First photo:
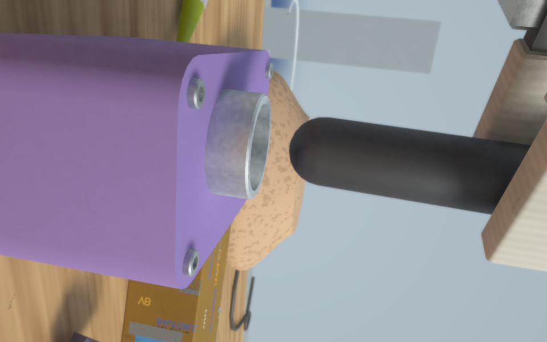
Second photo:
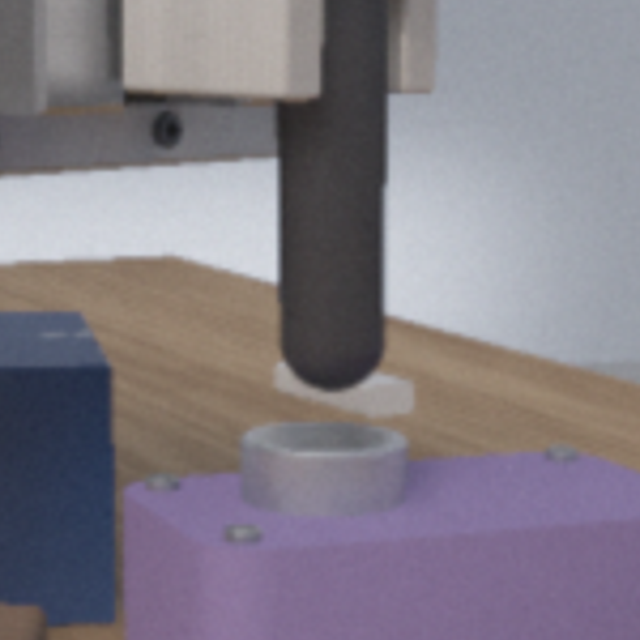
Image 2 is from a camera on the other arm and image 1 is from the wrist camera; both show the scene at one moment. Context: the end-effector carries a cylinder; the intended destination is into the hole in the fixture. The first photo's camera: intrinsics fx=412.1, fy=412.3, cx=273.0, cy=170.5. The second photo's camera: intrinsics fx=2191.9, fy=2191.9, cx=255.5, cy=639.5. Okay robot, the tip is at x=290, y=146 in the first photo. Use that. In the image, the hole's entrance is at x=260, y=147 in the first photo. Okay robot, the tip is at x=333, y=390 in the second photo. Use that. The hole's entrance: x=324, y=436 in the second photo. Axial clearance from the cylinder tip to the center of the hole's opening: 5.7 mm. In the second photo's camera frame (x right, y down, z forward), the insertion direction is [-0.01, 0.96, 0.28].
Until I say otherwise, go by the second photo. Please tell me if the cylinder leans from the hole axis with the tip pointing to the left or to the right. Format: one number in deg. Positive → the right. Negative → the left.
1
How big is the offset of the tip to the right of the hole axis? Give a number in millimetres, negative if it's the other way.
1.0
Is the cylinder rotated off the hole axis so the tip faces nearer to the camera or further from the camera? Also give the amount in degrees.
1° further
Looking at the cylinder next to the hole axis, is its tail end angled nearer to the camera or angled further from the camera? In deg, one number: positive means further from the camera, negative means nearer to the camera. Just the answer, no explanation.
-1
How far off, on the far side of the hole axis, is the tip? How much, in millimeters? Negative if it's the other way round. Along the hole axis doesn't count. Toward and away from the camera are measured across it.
1.1
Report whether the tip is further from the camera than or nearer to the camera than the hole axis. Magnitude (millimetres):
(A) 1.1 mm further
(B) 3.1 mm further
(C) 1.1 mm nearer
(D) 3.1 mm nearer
A
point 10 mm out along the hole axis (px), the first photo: x=311, y=153
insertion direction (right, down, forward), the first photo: [-0.98, -0.14, 0.14]
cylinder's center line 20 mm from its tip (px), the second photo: x=332, y=228
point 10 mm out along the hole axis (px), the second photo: x=325, y=357
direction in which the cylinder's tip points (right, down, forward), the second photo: [0.02, 0.95, 0.31]
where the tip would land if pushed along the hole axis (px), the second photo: x=332, y=435
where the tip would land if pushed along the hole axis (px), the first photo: x=262, y=142
